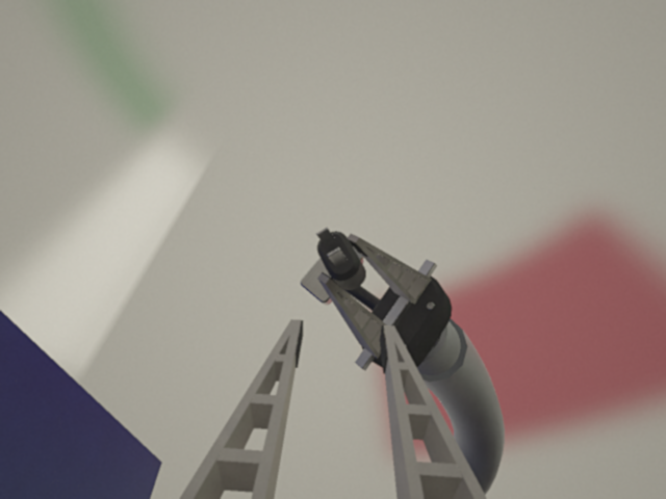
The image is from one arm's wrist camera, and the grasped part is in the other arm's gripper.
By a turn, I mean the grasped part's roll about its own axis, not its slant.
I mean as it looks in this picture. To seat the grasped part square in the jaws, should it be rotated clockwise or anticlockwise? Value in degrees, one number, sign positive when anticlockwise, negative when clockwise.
25
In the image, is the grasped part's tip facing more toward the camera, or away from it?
toward
